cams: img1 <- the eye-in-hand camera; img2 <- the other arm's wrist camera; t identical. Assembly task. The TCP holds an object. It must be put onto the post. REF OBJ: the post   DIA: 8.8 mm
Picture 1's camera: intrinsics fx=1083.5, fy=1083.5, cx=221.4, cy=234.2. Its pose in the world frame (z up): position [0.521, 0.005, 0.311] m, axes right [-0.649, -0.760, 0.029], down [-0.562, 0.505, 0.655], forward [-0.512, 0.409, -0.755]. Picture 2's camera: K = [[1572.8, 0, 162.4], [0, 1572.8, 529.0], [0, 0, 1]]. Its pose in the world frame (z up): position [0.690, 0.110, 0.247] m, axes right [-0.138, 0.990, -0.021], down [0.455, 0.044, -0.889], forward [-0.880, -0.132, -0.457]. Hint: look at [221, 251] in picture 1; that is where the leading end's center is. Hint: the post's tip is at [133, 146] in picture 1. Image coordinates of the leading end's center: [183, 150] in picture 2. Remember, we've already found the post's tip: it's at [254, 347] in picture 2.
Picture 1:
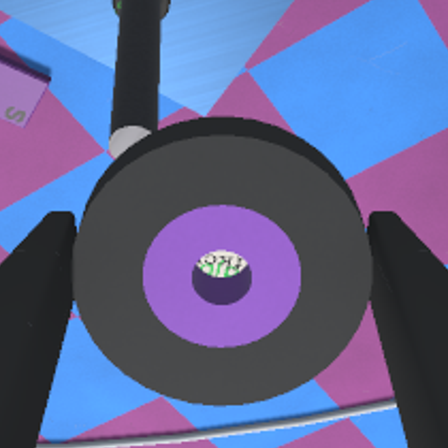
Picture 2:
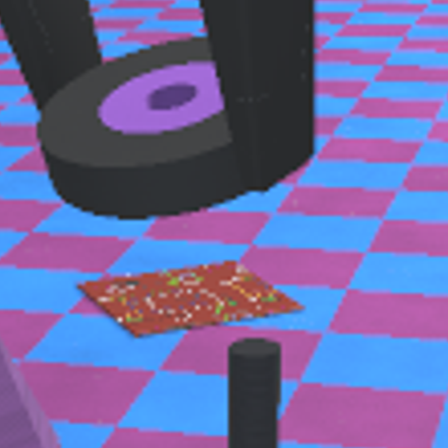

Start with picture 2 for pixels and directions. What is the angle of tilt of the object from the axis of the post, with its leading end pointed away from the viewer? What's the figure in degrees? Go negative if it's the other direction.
13

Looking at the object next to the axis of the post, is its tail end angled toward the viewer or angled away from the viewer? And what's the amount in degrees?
Toward, 13°

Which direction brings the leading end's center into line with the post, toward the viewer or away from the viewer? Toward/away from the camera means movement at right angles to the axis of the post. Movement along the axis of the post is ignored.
Toward

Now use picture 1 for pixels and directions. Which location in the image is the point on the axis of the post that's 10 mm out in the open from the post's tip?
[131, 180]

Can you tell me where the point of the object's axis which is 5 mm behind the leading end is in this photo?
[221, 265]

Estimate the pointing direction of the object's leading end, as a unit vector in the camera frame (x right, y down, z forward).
[0.00, -0.41, 0.91]

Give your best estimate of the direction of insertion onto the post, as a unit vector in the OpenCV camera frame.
[-0.03, -0.65, 0.76]

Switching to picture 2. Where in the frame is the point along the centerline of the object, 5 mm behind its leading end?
[176, 123]

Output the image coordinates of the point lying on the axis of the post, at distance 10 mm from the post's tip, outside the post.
[254, 290]

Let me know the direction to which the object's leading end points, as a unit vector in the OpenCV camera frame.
[0.22, 0.75, 0.63]

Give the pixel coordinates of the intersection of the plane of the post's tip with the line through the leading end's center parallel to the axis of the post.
[185, 328]

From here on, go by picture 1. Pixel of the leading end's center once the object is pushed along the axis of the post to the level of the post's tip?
[216, 135]

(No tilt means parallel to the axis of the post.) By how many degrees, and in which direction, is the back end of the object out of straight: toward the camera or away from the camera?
17°, toward the camera

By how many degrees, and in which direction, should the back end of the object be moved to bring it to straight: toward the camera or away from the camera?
17°, away from the camera

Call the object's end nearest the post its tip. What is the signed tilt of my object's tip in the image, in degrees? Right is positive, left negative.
2°

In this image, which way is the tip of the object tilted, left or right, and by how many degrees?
Right, 2 degrees
